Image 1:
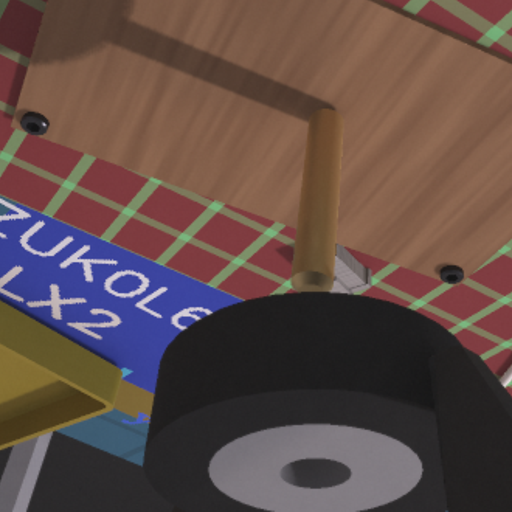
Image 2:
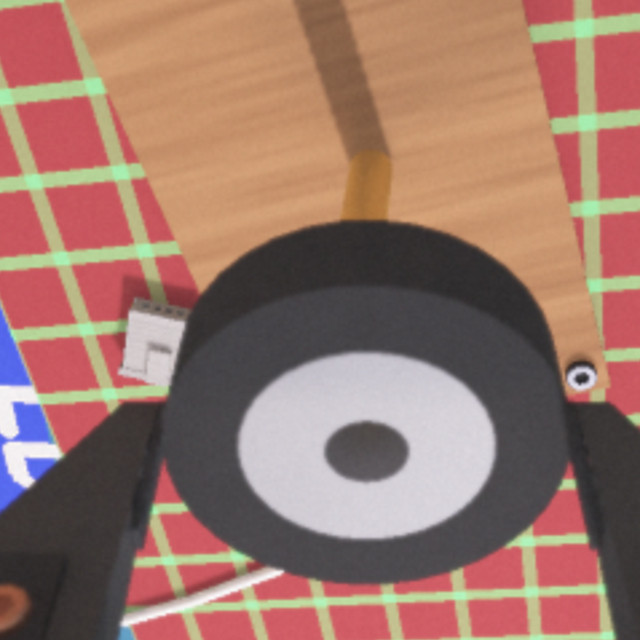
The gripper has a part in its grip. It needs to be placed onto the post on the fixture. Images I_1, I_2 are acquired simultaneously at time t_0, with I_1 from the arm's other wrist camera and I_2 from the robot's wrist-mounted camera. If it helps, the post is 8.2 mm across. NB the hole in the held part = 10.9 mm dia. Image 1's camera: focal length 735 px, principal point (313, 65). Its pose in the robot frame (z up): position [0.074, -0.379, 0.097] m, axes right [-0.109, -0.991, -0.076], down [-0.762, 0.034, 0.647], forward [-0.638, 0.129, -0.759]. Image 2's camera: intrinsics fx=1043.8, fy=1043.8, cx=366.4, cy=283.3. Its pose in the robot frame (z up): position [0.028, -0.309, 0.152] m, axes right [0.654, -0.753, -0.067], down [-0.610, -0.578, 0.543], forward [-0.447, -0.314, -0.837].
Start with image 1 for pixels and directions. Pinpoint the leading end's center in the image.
(315, 378)
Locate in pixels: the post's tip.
(311, 291)
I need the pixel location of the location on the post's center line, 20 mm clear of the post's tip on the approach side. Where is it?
(301, 396)
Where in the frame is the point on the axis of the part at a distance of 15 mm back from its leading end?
(315, 473)
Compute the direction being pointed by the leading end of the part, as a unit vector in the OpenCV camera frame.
[0.00, -0.63, 0.77]
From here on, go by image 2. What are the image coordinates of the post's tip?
(352, 303)
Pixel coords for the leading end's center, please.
(366, 375)
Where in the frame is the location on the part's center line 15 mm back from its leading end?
(366, 452)
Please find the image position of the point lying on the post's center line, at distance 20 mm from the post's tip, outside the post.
(340, 384)
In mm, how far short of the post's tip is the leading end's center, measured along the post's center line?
18 mm
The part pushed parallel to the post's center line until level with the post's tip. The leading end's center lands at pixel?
(374, 302)
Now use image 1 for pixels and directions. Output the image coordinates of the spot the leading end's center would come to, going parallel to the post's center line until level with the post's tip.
(322, 284)
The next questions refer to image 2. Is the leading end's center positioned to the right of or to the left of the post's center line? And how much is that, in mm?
right, 3 mm
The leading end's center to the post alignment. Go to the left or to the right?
left
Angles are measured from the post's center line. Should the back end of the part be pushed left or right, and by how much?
Left, 4°
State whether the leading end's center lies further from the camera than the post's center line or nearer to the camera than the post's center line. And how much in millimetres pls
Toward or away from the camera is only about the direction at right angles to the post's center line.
nearer, 1 mm
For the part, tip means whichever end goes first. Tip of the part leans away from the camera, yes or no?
No
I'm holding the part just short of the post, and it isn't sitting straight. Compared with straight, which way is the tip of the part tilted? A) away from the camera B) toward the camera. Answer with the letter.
B
